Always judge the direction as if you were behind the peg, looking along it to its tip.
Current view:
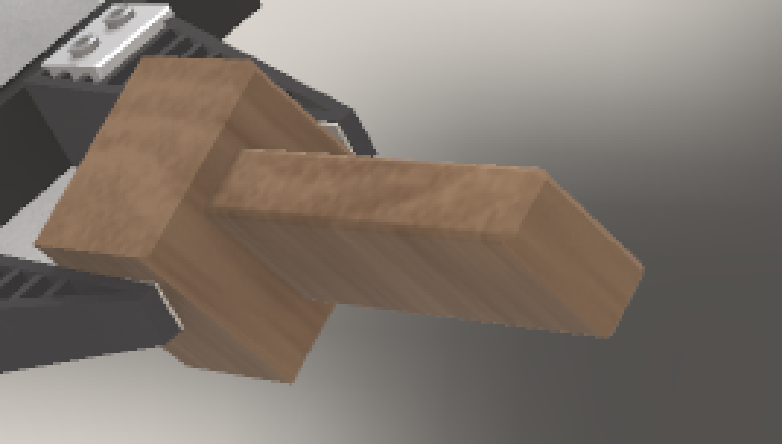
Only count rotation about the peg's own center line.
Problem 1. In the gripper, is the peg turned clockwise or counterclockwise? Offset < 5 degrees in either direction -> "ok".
clockwise
